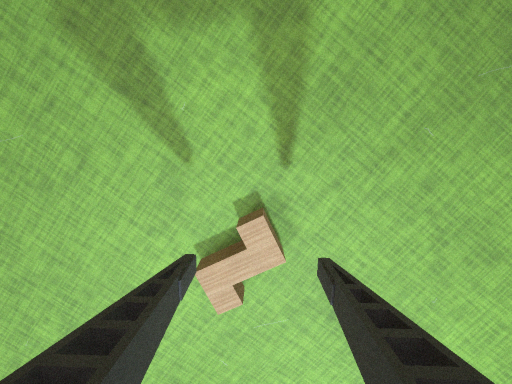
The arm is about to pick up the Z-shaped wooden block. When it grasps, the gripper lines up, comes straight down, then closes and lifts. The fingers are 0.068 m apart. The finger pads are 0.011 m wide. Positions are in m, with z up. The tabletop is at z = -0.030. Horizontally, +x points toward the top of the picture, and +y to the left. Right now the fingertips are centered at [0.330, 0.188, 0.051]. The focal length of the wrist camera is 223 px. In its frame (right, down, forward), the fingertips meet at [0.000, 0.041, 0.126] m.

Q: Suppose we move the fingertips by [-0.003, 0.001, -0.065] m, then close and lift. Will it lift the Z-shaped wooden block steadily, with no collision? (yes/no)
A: yes

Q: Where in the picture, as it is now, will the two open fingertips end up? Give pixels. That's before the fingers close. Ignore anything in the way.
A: [216, 228] and [296, 230]

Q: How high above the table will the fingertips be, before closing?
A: 0.016 m

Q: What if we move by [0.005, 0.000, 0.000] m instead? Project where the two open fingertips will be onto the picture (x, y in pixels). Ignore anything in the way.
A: [196, 254] and [317, 257]

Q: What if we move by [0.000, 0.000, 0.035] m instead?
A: [173, 305] and [339, 310]
